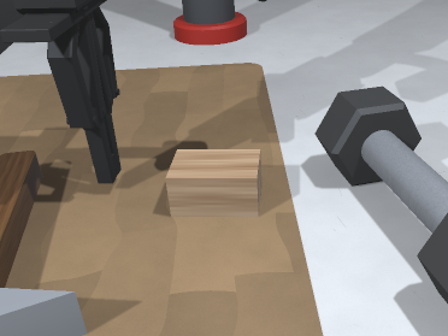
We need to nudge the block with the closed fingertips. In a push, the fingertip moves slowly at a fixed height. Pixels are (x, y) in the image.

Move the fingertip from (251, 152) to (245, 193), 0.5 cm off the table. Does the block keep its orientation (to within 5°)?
No
